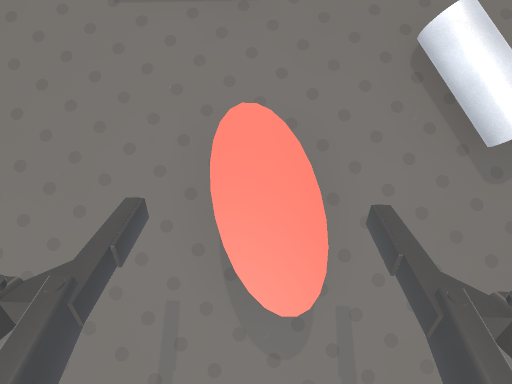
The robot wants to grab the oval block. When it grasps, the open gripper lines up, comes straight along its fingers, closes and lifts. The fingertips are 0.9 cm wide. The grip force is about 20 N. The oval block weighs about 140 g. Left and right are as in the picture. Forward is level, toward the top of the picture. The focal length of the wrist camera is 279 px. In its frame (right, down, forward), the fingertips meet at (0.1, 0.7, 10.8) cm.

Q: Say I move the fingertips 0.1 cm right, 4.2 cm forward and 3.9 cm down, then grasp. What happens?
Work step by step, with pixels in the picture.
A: Open fingertips: (180, 135) and (338, 139)
Their height above the table: 2.0 cm
Way in: clear.
The fingers overlap it by 3.1 cm from their tips.
Width at the pads: 4.6 cm
Once gripped, the pads press on it about 10° from head-on.
Weight: about 140 g
Center of mass: (266, 207)
The pads can hold that.
Answer: It's held firmly, and lifts cleanly.
